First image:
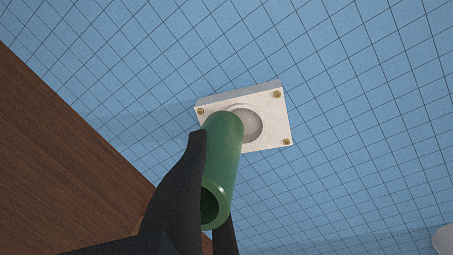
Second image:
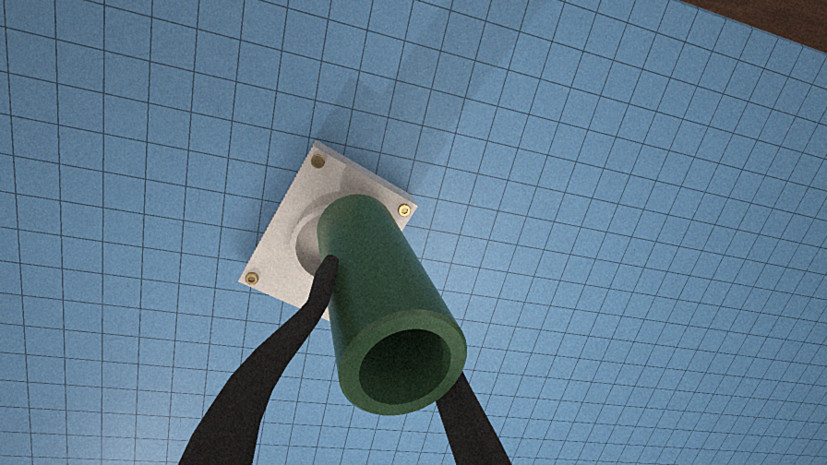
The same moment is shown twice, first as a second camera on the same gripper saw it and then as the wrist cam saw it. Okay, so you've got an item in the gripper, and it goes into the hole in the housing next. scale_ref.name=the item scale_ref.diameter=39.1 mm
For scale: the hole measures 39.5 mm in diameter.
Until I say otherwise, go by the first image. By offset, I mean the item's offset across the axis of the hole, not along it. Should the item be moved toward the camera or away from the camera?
toward the camera

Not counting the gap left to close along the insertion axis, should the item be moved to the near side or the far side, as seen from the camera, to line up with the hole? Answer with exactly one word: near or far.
near

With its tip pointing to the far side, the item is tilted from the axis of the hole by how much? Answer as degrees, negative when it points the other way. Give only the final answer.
+7

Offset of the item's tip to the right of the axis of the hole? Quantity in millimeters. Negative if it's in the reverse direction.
-16.3

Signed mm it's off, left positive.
16.3 mm

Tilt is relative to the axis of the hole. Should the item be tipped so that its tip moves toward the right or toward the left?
Its tip should move toward the left.
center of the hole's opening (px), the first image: (241, 126)
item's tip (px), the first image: (223, 130)
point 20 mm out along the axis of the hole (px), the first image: (240, 138)
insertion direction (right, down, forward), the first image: [0.13, -0.49, 0.86]
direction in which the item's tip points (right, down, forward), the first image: [0.16, -0.38, 0.91]
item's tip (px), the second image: (356, 230)
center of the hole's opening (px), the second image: (333, 248)
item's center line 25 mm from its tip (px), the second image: (364, 253)
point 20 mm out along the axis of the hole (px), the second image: (333, 264)
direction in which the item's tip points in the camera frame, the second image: [-0.26, -0.40, 0.88]
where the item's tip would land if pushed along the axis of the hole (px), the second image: (355, 226)
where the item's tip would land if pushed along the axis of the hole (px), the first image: (224, 126)
